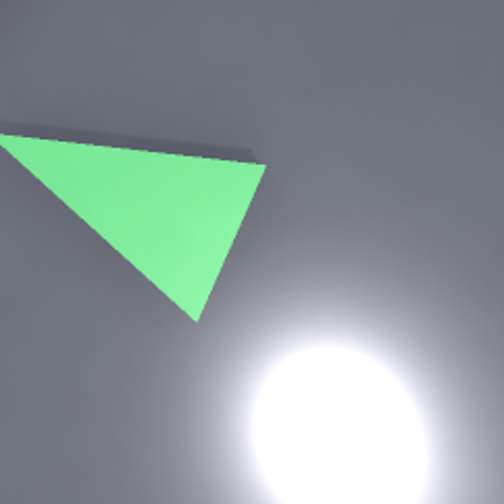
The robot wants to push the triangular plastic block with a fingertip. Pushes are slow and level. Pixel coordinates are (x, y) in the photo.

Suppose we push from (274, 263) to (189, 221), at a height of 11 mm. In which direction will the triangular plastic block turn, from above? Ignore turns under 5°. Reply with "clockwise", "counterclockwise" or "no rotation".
no rotation
